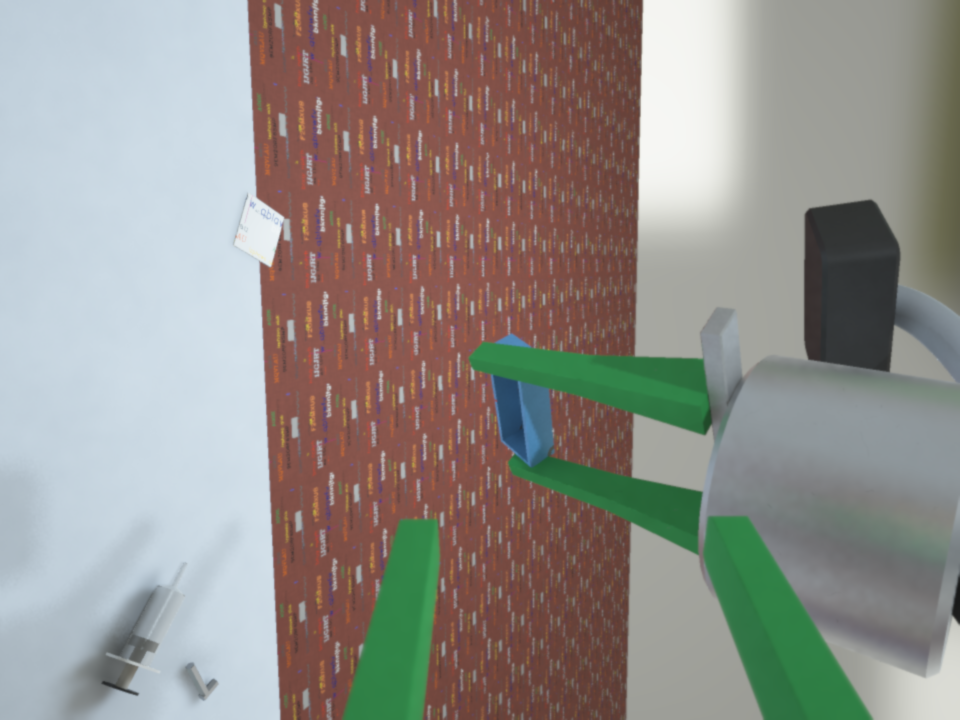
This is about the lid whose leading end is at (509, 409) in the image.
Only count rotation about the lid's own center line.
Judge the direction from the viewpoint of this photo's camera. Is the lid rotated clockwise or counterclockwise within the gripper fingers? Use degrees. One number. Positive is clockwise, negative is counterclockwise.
7
